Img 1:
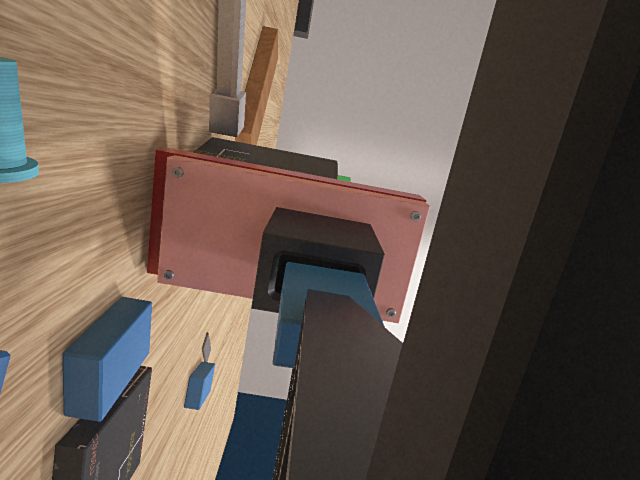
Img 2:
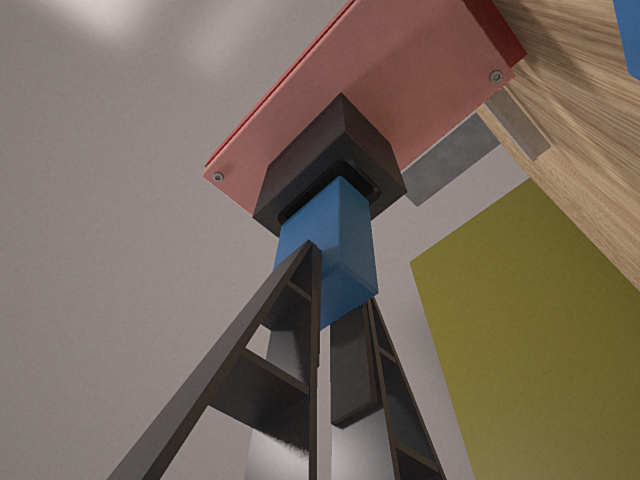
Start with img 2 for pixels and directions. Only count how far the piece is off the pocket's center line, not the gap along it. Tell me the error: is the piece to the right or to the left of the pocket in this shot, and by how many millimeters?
To the left, 1.2 millimeters
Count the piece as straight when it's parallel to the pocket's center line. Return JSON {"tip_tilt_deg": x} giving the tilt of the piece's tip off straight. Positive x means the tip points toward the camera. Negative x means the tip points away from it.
{"tip_tilt_deg": 2.3}
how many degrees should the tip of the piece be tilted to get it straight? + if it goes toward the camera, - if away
-2.3°
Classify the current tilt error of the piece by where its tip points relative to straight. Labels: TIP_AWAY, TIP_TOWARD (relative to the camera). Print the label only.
TIP_TOWARD
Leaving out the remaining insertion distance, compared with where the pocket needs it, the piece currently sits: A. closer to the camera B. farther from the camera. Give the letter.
B
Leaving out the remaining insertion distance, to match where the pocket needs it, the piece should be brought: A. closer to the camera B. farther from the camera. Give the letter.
A
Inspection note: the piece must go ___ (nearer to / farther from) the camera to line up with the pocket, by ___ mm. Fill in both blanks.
Nearer to, 1.6 mm
